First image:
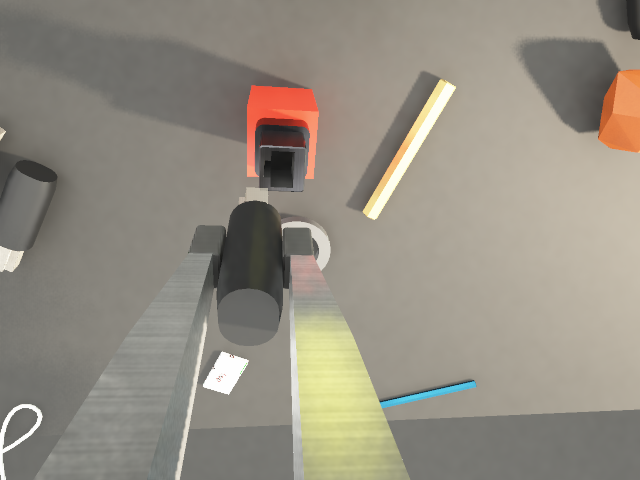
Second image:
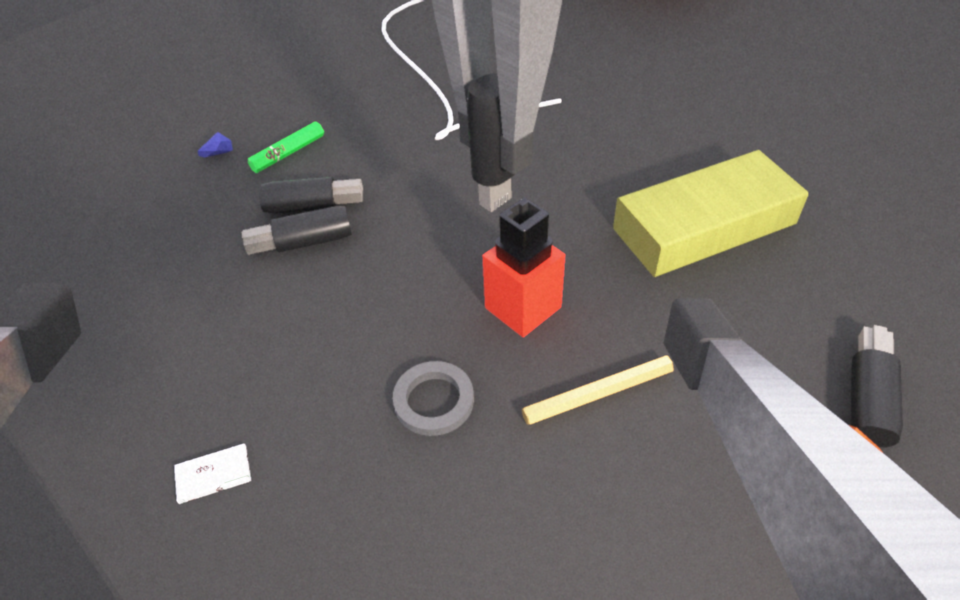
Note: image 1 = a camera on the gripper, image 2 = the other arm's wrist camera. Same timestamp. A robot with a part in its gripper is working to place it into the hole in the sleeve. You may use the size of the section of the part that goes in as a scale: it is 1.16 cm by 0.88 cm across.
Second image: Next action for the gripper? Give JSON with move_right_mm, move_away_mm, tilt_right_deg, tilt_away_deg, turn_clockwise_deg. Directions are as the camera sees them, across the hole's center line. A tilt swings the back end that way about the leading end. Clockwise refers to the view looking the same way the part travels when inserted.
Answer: {"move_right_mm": 11.6, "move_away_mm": 0.9, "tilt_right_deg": 1, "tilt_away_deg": 1, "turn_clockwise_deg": 1}
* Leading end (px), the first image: [257, 204]
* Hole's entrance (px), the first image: [282, 169]
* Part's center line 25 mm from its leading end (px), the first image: [254, 246]
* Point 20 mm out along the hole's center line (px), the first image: [283, 196]
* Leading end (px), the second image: [495, 201]
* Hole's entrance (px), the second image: [524, 213]
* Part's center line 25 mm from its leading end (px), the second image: [493, 152]
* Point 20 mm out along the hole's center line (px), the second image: [524, 175]
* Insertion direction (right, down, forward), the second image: [0.04, 0.65, 0.76]
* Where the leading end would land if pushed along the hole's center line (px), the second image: [495, 215]
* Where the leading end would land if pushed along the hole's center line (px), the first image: [258, 194]
